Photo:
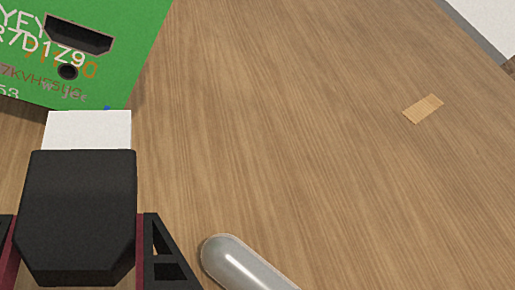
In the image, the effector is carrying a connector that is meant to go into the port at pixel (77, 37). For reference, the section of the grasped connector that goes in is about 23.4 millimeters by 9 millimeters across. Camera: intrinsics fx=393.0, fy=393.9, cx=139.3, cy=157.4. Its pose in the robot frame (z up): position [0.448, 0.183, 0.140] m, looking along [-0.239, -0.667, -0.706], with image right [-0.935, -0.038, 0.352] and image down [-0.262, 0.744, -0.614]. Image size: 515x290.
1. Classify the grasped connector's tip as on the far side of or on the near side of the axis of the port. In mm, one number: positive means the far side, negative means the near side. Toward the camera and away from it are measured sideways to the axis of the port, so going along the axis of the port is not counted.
+1
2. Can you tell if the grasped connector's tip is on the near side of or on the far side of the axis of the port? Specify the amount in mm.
far side, 1 mm
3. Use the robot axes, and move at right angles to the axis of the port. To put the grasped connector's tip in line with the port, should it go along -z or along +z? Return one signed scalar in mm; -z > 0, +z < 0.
0
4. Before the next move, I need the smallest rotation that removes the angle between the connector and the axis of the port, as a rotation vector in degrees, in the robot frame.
[3, 0, -3]
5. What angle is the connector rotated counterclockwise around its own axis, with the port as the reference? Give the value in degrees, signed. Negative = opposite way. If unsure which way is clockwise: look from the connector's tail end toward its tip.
+22
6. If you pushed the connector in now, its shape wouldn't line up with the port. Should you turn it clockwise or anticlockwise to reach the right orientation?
Turn it clockwise.
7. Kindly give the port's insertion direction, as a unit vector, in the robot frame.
[0.00, -1.00, 0.00]
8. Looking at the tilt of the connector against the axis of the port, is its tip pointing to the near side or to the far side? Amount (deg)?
near side, 3°
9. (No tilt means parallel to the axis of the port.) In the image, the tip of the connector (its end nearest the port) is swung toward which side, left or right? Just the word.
left
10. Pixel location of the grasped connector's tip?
(91, 120)
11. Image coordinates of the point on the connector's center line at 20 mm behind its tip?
(85, 176)
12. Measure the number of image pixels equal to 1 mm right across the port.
2.9
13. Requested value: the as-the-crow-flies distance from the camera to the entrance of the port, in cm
14.6 cm
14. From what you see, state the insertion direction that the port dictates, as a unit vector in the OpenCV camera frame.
[0.04, -0.74, 0.67]
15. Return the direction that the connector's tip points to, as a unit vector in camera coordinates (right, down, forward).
[0.01, -0.78, 0.62]
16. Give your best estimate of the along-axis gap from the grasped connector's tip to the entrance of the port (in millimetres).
39 mm
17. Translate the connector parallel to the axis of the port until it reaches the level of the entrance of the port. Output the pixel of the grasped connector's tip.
(104, 47)
